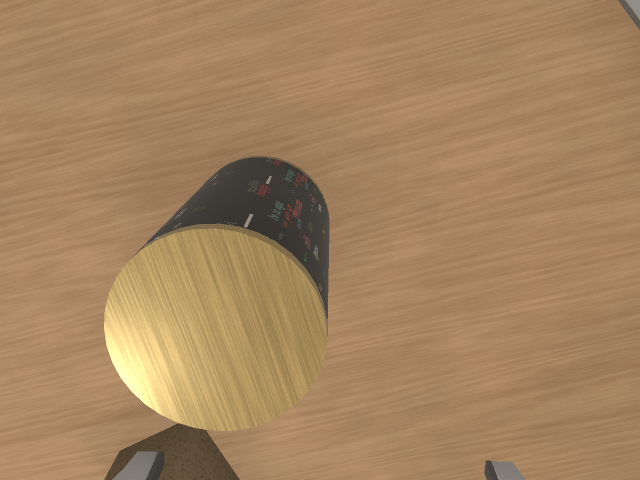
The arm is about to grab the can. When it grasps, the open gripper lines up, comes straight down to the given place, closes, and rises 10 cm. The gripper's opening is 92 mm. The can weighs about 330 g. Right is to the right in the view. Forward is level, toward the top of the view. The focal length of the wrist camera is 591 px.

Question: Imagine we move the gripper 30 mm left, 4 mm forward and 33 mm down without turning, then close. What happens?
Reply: A finger catches its edge, and pushes it aside.

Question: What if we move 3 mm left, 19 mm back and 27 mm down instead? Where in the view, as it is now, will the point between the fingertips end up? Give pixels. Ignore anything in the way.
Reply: (316, 455)

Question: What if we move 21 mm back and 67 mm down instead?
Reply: (326, 396)
